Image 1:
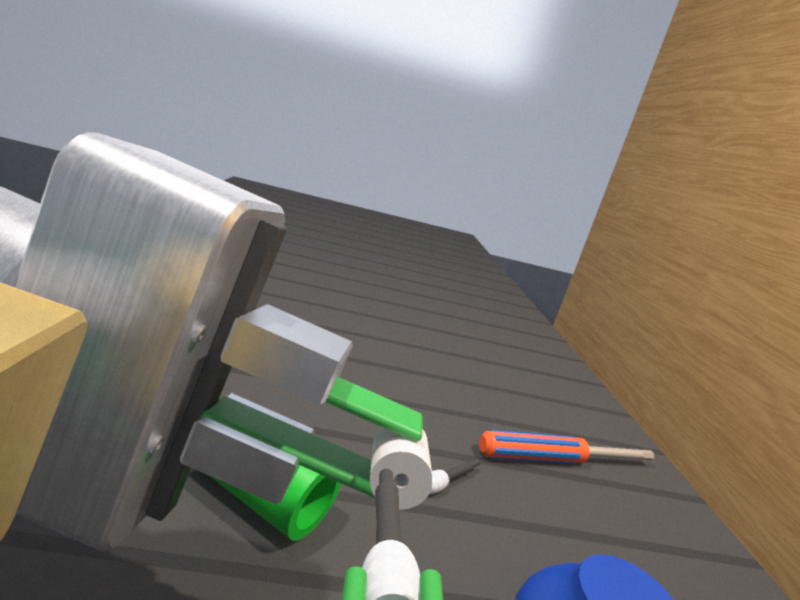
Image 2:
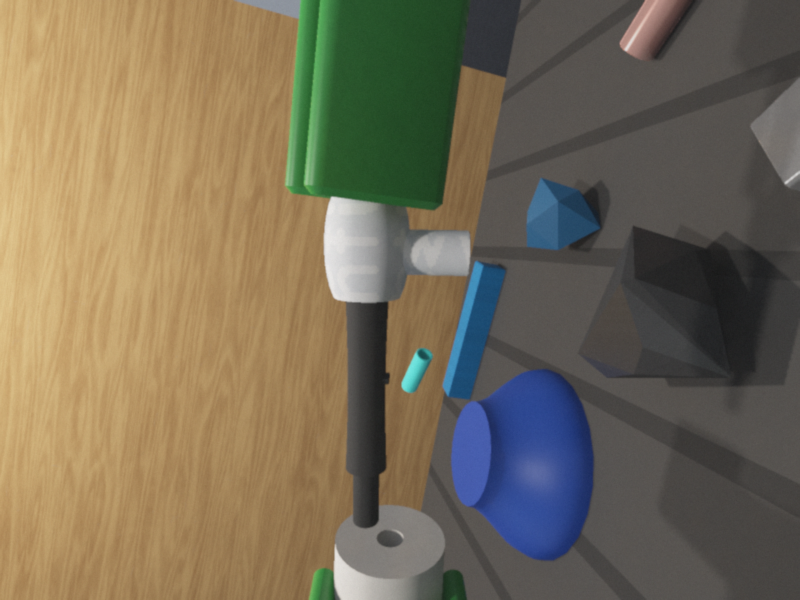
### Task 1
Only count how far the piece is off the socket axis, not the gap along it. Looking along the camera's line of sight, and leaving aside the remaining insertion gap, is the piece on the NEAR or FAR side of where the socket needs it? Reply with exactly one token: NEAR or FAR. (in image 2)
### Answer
NEAR
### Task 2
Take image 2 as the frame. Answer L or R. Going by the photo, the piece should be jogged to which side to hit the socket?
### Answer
R
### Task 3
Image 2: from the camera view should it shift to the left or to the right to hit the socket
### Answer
to the right
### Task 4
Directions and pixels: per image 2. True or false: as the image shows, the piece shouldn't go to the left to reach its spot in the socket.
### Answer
True
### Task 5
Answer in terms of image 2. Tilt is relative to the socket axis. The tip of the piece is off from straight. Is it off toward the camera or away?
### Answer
toward
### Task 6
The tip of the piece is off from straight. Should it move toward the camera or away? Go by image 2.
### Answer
away
